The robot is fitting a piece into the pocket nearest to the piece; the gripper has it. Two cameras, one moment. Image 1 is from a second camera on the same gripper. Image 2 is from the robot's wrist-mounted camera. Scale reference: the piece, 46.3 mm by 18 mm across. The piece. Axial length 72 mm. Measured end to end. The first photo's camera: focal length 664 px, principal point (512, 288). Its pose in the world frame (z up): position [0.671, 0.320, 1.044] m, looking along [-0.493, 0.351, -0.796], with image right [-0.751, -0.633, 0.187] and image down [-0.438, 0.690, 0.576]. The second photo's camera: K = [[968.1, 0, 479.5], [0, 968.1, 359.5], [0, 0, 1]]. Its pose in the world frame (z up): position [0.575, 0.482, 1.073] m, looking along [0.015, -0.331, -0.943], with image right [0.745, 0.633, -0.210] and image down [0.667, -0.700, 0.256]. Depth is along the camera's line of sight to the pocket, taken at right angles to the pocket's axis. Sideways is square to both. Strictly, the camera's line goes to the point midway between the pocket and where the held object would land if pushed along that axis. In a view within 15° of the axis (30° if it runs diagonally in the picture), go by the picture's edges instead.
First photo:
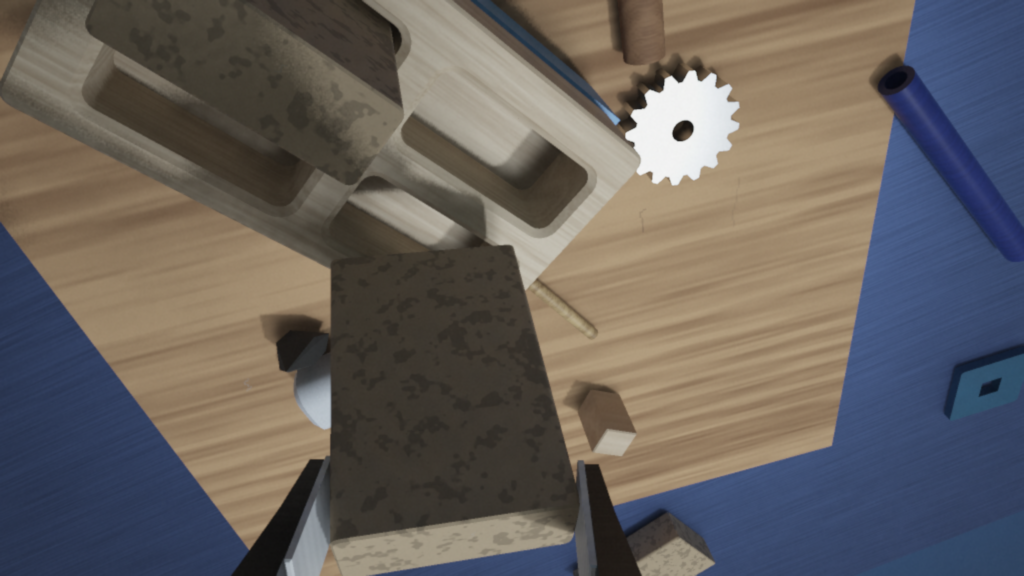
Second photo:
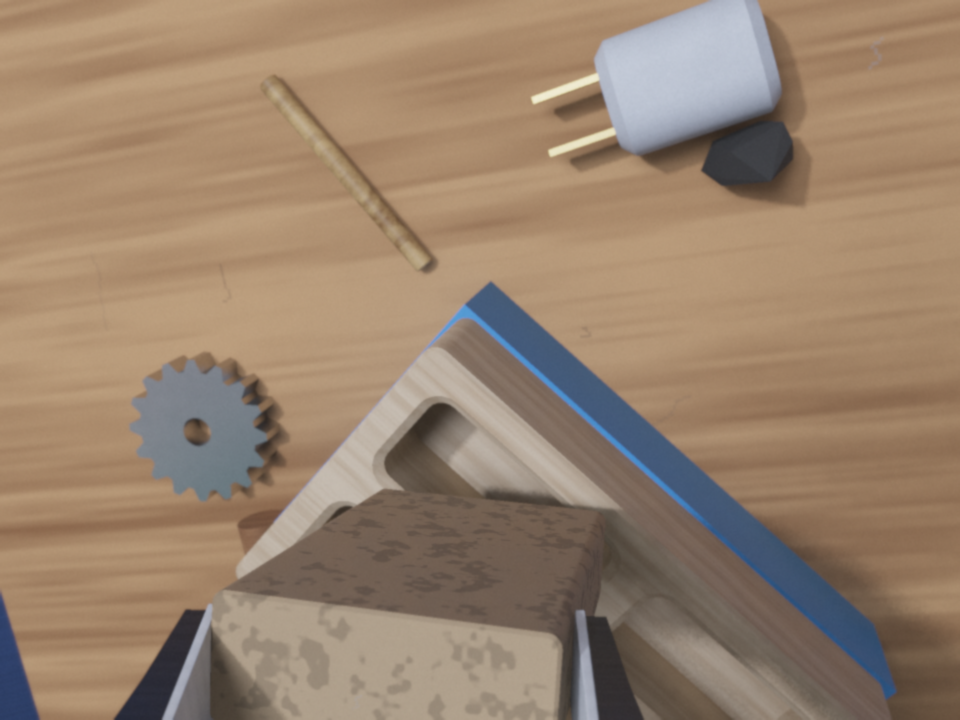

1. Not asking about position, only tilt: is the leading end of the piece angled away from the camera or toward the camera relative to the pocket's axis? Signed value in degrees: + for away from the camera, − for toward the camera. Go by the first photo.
-12

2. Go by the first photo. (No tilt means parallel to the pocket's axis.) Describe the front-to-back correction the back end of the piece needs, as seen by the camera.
Leaning toward the camera

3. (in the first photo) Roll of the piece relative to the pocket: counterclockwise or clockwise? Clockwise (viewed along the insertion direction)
Counterclockwise

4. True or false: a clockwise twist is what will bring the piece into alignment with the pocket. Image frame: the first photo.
True

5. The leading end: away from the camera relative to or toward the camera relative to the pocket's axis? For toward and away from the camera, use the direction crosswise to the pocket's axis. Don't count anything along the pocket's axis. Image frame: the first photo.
Toward

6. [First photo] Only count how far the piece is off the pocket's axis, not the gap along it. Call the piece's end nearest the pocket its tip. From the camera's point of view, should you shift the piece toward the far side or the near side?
The far side
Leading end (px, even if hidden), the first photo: (425, 274)
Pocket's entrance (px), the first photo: (425, 251)
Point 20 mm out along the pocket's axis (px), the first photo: (431, 292)
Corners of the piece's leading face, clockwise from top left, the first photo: (331, 259), (512, 244), (508, 288), (341, 304)
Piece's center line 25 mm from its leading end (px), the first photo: (435, 350)
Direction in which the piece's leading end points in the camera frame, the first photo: [-0.18, -0.73, 0.66]
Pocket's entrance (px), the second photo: (494, 513)
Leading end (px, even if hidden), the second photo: (486, 543)
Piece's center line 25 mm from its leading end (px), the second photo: (458, 578)
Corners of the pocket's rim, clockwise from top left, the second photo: (437, 397), (618, 559), (548, 624), (373, 468)
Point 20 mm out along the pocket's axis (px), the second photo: (473, 555)
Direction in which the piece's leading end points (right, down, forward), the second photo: [0.20, -0.06, 0.98]
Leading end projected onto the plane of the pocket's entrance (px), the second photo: (498, 517)
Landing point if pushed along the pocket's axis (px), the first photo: (421, 248)

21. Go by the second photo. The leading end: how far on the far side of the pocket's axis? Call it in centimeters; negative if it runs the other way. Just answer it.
0.03
